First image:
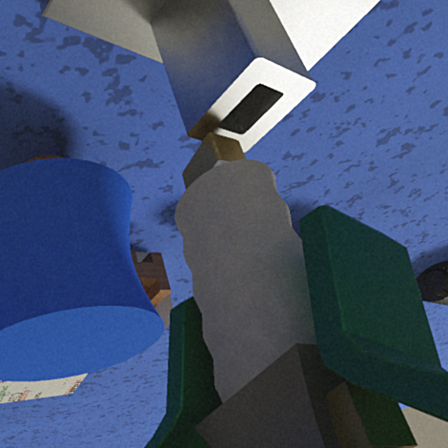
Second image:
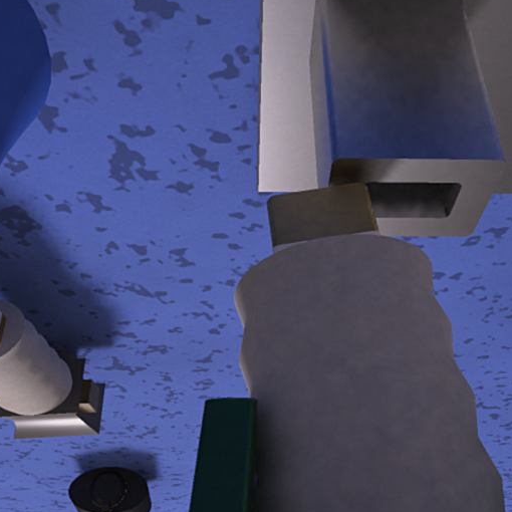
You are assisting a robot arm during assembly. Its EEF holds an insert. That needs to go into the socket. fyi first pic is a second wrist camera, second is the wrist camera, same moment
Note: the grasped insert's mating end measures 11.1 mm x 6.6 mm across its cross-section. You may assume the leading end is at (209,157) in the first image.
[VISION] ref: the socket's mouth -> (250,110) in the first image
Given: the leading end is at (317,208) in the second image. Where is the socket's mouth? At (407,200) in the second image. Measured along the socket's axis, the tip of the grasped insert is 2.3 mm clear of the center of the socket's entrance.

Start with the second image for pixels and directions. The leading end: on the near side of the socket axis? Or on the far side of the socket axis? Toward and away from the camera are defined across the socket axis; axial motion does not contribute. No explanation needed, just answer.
near side

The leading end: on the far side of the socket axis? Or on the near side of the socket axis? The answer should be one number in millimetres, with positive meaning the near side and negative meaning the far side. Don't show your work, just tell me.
3.6

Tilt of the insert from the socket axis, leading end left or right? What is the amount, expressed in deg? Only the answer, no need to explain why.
left, 6°

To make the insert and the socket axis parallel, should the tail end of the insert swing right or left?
left

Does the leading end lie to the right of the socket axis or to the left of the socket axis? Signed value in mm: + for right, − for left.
-10.3

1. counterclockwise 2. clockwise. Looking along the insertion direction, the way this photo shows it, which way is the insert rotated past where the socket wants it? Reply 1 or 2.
1

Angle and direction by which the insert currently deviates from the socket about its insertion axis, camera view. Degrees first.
8° counterclockwise

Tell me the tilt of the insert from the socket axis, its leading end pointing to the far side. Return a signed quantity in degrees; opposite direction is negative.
6

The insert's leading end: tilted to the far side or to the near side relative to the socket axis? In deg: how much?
far side, 6°

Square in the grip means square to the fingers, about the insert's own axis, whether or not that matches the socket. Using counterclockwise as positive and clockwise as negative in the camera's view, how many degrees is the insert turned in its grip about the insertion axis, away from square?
+6°

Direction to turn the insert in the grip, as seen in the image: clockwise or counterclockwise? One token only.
clockwise
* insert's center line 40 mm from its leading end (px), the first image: (276,361)
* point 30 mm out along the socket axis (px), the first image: (315,261)
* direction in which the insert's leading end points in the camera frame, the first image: [-0.18, -0.75, 0.64]
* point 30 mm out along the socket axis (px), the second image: (449,458)
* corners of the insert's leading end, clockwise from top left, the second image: (267,196), (364,181), (364,220), (274,233)
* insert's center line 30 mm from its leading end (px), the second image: (369,465)
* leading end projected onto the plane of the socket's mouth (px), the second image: (316,192)
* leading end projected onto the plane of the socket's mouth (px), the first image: (206,147)
